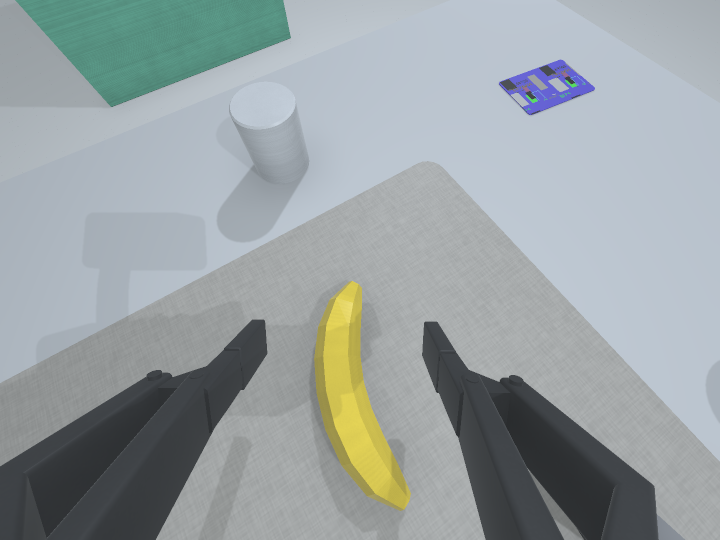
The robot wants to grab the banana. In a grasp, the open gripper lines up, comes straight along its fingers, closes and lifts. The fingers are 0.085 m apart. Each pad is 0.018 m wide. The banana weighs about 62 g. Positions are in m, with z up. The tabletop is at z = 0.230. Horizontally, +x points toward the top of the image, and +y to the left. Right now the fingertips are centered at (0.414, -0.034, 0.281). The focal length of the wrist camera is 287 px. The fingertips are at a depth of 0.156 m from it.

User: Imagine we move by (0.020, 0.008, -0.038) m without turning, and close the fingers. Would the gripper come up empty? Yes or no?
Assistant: No

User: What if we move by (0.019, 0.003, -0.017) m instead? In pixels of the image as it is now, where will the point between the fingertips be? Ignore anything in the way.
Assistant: (341, 311)

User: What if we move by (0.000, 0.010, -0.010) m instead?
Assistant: (327, 341)

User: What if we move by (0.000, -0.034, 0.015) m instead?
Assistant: (411, 333)

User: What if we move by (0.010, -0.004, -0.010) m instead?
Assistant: (351, 324)

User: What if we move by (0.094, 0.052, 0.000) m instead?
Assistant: (268, 195)

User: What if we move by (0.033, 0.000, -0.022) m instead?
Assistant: (347, 292)

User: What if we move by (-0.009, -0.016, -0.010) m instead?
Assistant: (374, 357)
